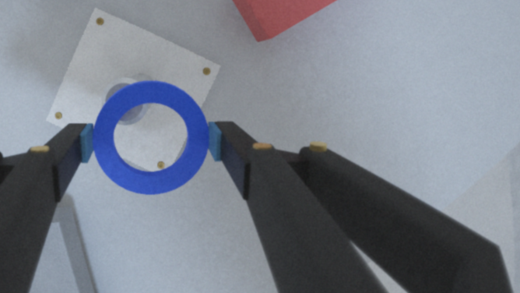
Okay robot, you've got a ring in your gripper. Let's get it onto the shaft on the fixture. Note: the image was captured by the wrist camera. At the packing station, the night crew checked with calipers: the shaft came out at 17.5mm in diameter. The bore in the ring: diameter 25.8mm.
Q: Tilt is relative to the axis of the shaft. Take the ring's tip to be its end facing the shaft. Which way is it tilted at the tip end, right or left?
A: left
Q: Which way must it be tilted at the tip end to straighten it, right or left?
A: right
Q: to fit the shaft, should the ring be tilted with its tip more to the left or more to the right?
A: right
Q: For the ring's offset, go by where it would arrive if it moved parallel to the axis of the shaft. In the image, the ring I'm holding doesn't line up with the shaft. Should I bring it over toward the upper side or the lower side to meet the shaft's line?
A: upper
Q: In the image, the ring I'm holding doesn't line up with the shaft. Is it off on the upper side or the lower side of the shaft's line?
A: lower
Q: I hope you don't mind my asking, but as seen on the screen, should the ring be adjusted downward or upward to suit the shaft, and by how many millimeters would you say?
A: Upward, 11.7 mm
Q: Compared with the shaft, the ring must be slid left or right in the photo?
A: Left
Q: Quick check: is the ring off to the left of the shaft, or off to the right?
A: It's off to the right.
